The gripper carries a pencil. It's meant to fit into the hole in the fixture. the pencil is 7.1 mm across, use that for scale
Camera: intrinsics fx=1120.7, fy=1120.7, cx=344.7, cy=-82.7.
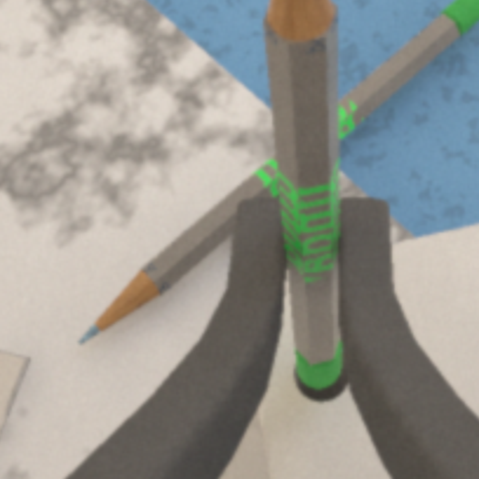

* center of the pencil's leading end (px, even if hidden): (319, 367)
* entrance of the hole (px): (322, 372)
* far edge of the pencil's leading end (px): (318, 350)
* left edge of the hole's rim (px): (293, 374)
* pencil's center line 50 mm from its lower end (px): (311, 231)
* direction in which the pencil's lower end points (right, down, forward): [0.00, 0.64, 0.76]
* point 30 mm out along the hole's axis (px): (318, 300)
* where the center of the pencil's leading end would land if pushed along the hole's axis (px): (319, 368)
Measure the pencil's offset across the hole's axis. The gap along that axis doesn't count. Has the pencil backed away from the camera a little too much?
Yes
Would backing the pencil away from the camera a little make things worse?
Yes
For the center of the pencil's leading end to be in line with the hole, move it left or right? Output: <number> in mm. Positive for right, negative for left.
0.4
